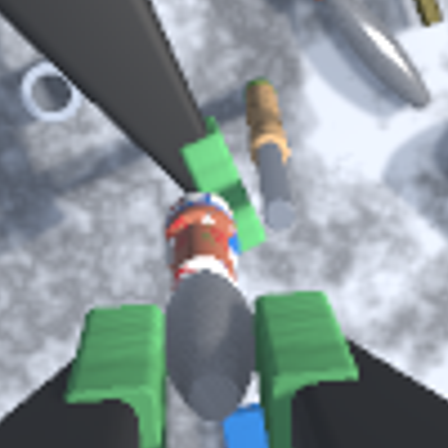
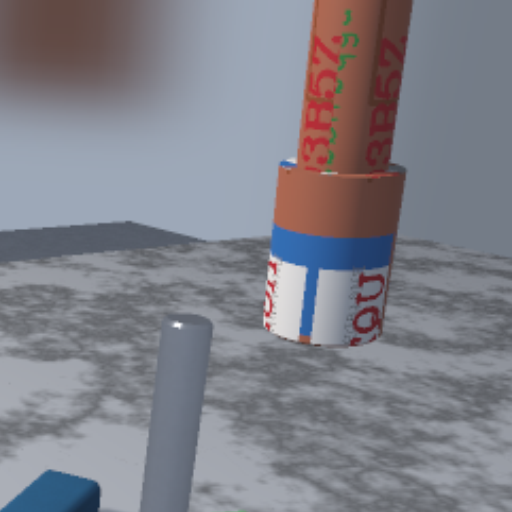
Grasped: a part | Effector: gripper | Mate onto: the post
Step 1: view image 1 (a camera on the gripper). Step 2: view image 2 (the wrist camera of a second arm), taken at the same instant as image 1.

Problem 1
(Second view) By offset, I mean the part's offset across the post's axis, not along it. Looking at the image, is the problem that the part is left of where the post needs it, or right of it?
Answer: It's right of it.
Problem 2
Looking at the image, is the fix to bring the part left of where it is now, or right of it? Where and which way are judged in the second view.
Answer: The fix is to bring it left.
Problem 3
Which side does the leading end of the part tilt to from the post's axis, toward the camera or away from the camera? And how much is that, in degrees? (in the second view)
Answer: away, 3.4 degrees
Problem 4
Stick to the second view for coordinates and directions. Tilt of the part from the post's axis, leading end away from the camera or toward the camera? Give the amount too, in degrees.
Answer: away, 3.4 degrees
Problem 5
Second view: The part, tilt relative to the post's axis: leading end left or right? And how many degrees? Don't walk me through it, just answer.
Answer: right, 2.8 degrees
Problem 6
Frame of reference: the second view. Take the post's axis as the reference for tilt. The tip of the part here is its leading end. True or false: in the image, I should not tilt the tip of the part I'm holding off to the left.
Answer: False
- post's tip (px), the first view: (279, 216)
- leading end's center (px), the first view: (199, 225)
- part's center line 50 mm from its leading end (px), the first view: (205, 301)
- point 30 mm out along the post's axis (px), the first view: (287, 266)
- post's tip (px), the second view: (188, 318)
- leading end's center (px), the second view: (321, 328)
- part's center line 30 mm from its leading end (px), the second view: (357, 45)
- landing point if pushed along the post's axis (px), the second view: (320, 334)
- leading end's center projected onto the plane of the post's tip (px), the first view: (199, 224)
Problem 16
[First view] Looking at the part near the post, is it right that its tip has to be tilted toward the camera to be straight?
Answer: Yes
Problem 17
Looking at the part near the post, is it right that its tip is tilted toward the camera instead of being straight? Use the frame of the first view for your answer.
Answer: No
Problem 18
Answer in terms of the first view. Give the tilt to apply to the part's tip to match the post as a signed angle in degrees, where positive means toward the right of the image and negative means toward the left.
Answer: +2.6°
